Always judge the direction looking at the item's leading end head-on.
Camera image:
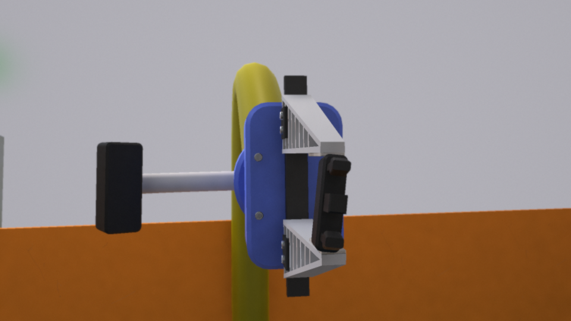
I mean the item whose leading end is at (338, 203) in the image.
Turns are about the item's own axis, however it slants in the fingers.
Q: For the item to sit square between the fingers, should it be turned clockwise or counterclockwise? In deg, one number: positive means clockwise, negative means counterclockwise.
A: -7
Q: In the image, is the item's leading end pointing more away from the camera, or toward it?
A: Toward
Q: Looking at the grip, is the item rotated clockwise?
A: Yes
